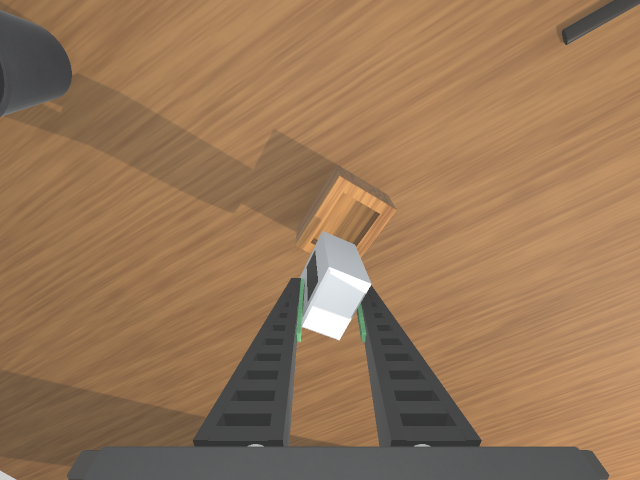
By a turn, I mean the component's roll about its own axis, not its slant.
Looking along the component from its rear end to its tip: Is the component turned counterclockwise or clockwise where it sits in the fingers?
clockwise
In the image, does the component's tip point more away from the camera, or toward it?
away
